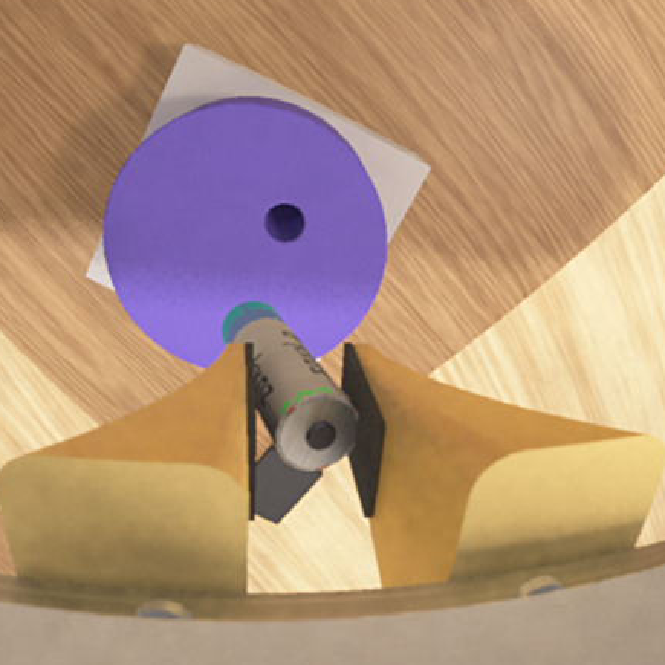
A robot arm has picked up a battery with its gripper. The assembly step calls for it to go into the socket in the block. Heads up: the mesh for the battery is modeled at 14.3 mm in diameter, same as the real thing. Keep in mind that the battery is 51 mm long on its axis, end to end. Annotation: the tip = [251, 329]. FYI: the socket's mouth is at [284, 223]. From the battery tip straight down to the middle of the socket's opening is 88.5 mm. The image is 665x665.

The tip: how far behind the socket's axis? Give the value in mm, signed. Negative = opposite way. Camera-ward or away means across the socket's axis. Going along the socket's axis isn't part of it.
1.1

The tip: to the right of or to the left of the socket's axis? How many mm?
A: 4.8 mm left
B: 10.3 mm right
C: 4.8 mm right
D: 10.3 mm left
A

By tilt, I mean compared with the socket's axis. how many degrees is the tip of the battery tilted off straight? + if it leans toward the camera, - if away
-8°

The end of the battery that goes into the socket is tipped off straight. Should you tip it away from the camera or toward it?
toward

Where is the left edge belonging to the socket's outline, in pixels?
[264, 220]

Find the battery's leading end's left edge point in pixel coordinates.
[221, 327]

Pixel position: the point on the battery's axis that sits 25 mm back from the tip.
[279, 372]

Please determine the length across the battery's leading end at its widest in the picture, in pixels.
61

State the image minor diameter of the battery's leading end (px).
56

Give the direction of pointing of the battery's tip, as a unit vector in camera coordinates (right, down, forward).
[-0.22, -0.19, 0.96]

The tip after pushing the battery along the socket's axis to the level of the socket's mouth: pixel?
[271, 224]

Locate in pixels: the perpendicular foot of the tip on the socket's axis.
[272, 328]

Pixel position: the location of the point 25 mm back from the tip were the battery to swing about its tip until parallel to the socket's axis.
[240, 384]
